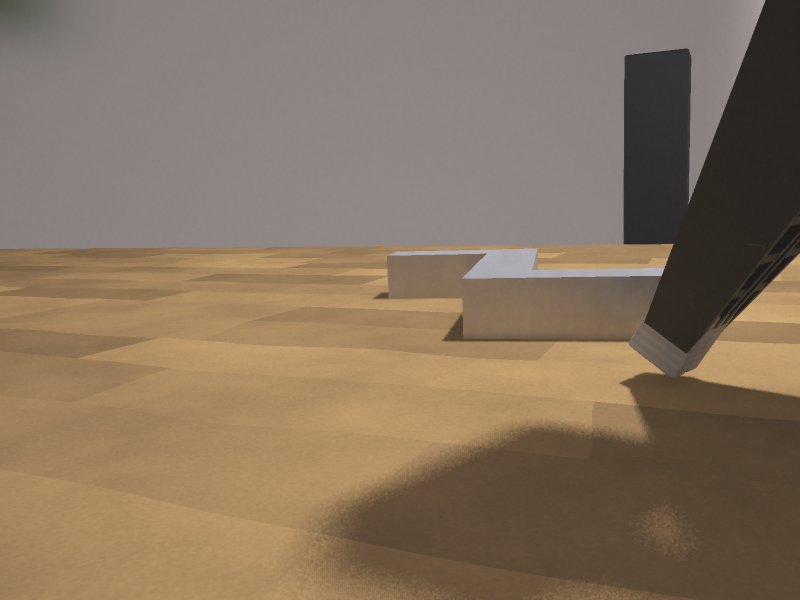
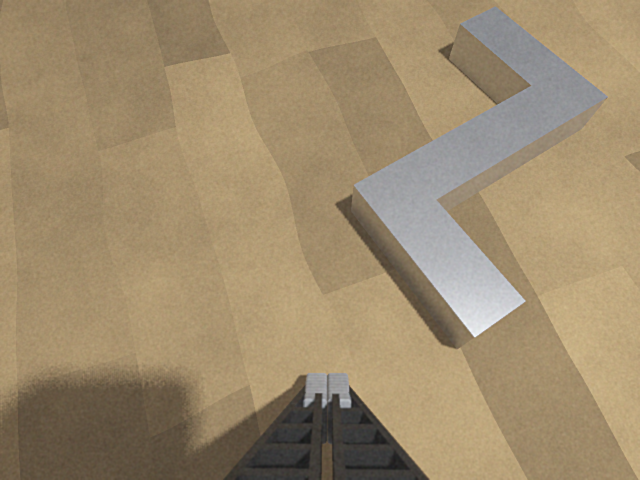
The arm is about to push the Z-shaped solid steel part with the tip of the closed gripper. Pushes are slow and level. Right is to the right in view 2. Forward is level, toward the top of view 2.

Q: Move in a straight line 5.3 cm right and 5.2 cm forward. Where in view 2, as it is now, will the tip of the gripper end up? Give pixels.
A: [466, 247]

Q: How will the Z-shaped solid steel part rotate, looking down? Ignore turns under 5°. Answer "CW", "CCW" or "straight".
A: CCW

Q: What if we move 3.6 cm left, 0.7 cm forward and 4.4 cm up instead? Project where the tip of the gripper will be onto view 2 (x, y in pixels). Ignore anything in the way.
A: [177, 344]

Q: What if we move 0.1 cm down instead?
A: [327, 392]
